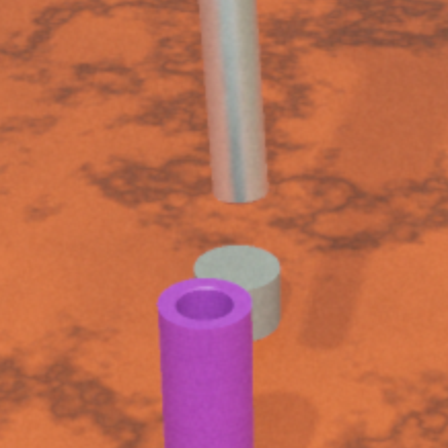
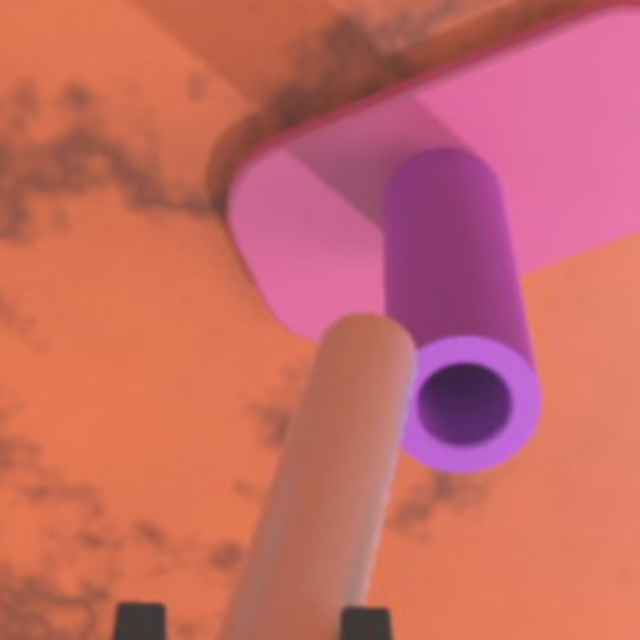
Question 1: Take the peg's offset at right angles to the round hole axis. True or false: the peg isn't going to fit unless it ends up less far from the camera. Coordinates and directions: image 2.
False
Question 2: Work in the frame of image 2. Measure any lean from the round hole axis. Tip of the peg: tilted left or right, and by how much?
Right by 7°
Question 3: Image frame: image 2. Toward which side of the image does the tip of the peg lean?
Right
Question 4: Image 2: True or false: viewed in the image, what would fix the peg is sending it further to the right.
True
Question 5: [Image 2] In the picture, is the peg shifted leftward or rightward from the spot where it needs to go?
It's shifted leftward.
